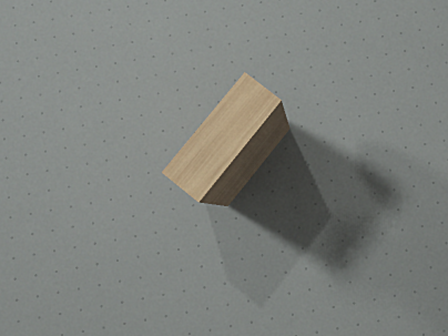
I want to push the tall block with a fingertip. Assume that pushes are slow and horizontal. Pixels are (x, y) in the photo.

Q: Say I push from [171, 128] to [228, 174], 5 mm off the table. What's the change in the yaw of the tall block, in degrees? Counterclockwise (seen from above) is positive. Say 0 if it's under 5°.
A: 17
